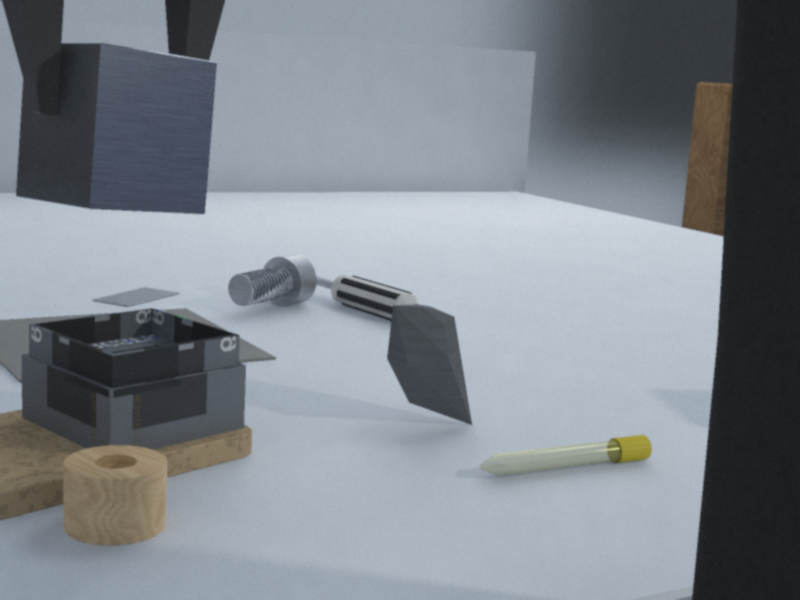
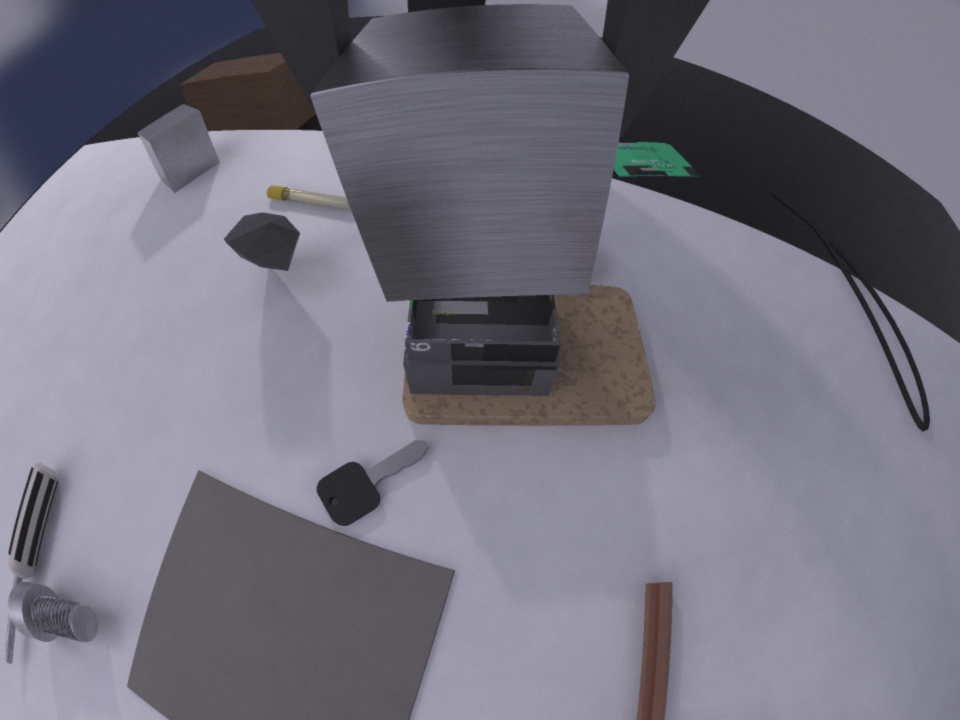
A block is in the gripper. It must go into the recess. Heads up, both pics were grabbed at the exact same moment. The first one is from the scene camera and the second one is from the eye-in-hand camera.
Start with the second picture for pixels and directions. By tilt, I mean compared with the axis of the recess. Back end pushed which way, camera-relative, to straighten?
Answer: Away from the camera.
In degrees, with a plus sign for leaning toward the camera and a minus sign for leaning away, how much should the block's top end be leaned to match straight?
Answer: -2°
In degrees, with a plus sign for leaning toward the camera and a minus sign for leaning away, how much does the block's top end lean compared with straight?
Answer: +2°
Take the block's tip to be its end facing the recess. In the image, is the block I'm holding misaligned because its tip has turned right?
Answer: Yes
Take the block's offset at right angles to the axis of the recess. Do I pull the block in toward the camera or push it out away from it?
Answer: Push it out away from the camera, 18.4 mm.
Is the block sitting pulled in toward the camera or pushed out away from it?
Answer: Pulled in toward the camera, 18.4 mm.
